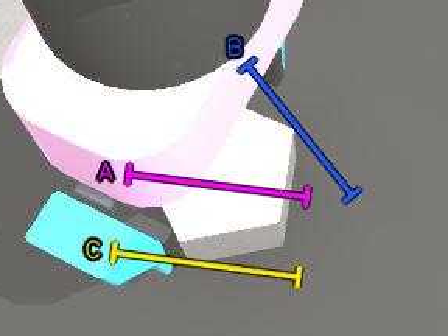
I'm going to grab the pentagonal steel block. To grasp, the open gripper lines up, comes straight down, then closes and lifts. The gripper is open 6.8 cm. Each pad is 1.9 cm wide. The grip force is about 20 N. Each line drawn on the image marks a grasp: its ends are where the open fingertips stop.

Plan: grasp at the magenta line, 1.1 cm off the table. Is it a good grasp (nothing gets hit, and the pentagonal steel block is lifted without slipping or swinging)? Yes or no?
Yes
